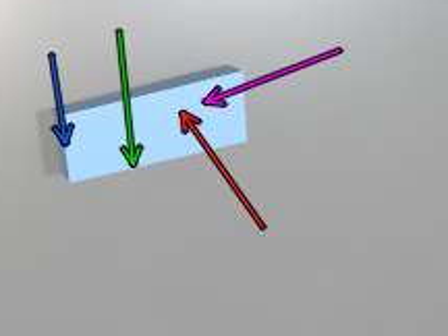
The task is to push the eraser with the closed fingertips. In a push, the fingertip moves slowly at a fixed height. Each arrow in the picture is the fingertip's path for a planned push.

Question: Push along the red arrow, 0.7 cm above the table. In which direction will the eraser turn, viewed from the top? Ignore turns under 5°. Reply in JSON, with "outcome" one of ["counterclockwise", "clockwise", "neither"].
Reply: {"outcome": "counterclockwise"}
